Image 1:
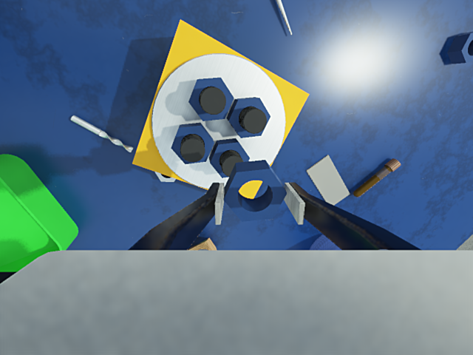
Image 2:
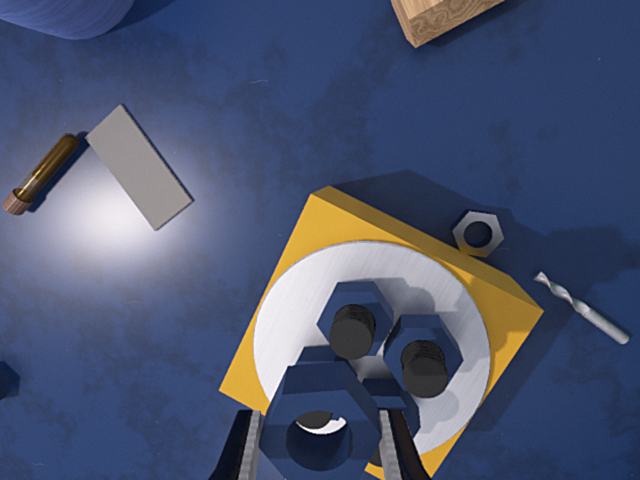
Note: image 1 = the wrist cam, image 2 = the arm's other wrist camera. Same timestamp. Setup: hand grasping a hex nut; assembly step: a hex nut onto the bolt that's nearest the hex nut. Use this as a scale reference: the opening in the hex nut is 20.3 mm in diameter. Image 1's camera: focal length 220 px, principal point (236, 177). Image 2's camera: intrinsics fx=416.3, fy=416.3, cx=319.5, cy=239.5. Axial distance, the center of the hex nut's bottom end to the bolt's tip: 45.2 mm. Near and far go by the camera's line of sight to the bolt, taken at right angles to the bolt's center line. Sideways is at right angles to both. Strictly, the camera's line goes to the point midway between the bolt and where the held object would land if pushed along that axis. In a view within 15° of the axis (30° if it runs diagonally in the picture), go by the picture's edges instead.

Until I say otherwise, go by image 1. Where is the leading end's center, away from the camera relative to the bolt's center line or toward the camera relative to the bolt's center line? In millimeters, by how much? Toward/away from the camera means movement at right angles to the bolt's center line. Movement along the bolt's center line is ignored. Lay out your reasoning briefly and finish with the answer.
Image 1: leading end at (252, 184), bolt at (233, 167)
Image 2: leading end at (321, 406), bolt at (350, 339)
Let g be the gap along the axis, d the offset away from image 1's camera, and s the offset to the right in image 1
s ≈ 6.4 mm
In image 1 it looks 15.5 mm out along the axis: 0.37 g + 0.93 d - 0.04 s = 15.5
In image 2 it looks 23.6 mm out along the axis: 0.43 g - 0.72 d + 0.55 s = 23.6
Solving: g = 45.1 mm, d = -1.0 mm
Final answer: 1.0 mm toward
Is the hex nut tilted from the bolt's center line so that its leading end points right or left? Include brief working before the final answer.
Leading end at (252, 184)
10 mm back along its center line: (254, 191)
If it were straight, that would be at (256, 191)
The difference has a component of 2.1 px left
At about 1.66 px/mm, that's 2.1 / 1.66 = 1.3 mm
Its rear end leans asin(1.3 / 10) = 7° that way, so its leading end points right
Final answer: right
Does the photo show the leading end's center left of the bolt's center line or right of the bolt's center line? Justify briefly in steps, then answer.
Leading end at (252, 184), bolt at (233, 167)
Gap along the axis ≈ 45.2 mm
Pushed straight on, it lands at (239, 162)
Its miss has a component of 7.7 px right
Scale that way ≈ 1.2 px/mm
Offset = 7.7 / 1.2 = 6.4 mm
Final answer: right
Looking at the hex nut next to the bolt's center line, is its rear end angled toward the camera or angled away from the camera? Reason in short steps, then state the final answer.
Leading end at (252, 184)
10 mm back along its center line: (254, 191)
If it were straight, that would be at (256, 191)
The difference has a component of 1.0 px toward the camera
At about 1.44 px/mm, that's 1.0 / 1.44 = 0.7 mm
Its rear end leans asin(0.7 / 10) = 4° that way, so its leading end points away from the camera
Final answer: toward
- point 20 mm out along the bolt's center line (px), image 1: (237, 175)
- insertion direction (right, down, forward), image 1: [-0.17, -0.38, 0.91]
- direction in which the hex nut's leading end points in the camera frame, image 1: [-0.03, -0.38, 0.93]
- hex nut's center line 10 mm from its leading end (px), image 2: (320, 426)
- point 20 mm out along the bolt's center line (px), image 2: (345, 361)
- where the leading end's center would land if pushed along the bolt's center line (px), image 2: (338, 346)
